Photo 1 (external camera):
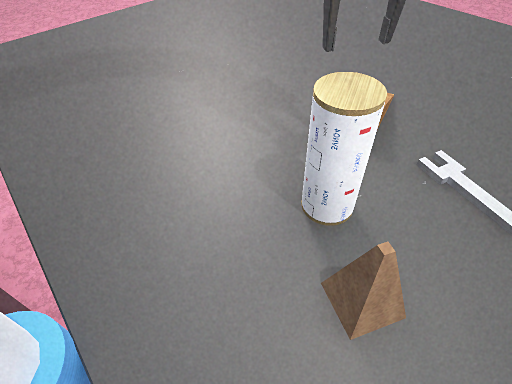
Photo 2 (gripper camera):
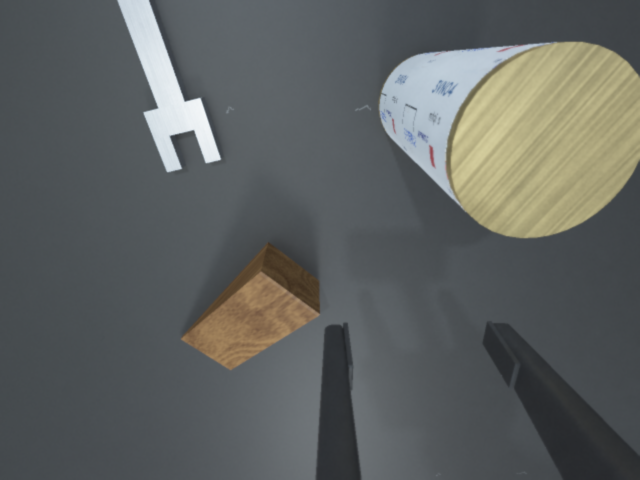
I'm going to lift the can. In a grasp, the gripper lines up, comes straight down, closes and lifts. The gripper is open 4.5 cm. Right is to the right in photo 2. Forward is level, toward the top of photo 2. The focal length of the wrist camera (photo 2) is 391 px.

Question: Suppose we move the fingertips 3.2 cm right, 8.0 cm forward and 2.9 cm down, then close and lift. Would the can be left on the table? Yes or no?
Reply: Yes

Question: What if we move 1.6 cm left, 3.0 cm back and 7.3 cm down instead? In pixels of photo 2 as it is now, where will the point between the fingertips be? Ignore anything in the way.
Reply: (346, 292)

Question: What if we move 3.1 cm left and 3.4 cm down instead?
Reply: (320, 280)
